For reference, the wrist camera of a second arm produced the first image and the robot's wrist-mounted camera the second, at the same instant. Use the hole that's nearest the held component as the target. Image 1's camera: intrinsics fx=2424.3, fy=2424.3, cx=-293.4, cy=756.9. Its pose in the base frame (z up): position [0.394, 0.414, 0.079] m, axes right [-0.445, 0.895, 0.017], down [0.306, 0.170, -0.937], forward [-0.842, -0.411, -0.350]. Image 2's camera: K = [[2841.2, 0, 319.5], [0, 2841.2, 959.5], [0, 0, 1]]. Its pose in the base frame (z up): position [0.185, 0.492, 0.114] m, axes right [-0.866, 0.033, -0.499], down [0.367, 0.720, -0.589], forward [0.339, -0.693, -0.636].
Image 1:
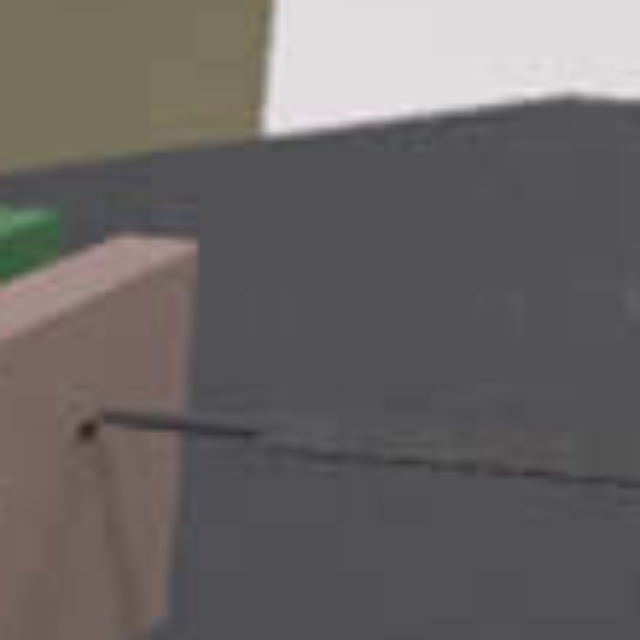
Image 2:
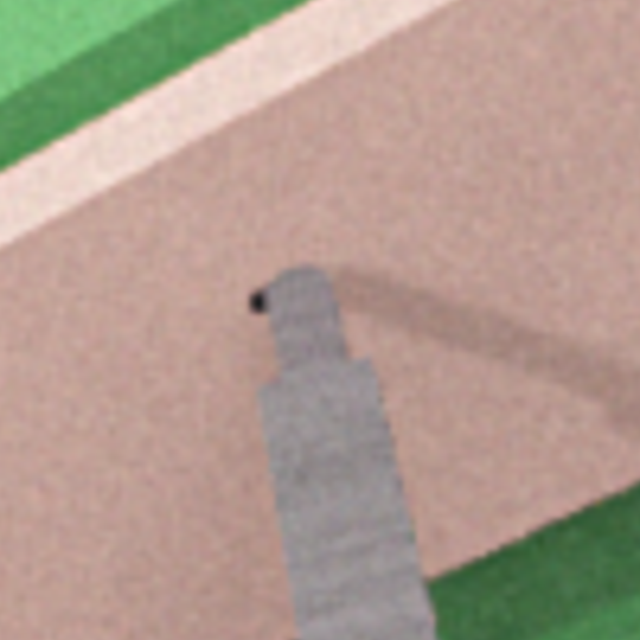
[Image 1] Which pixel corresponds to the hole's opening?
[86, 432]
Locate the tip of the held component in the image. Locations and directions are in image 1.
[101, 416]
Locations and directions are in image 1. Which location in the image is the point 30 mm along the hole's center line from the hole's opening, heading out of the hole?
[509, 483]
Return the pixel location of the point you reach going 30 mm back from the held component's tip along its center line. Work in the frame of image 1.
[528, 453]
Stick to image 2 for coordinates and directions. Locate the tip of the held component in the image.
[295, 272]
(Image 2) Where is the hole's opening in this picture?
[282, 291]
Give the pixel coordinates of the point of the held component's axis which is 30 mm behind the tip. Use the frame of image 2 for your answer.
[363, 607]
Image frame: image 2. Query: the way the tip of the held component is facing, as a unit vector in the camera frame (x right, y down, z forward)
[-0.11, -0.68, 0.73]
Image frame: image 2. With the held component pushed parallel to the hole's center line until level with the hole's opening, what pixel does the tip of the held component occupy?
[295, 265]
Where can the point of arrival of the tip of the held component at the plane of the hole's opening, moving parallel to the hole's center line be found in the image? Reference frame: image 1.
[93, 415]
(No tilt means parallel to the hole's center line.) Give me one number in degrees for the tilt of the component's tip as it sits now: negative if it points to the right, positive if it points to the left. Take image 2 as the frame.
+4.4°
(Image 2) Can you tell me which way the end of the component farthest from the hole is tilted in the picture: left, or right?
Right
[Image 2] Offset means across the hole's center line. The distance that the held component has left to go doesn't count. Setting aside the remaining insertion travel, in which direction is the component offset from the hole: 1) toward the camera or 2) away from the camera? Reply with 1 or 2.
1
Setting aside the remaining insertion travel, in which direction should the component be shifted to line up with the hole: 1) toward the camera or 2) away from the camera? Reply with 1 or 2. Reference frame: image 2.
2
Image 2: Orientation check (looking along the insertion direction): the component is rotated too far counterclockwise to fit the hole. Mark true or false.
False
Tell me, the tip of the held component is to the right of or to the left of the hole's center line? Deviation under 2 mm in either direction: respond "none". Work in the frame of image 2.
none
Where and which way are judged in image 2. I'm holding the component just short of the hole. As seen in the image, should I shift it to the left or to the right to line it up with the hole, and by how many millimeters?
To the left, 0.7 mm
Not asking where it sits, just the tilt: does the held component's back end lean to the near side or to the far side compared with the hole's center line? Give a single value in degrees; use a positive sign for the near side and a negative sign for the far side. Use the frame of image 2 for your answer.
2.9
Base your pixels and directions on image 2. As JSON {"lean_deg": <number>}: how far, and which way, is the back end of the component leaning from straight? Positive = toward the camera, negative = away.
{"lean_deg": 2.9}
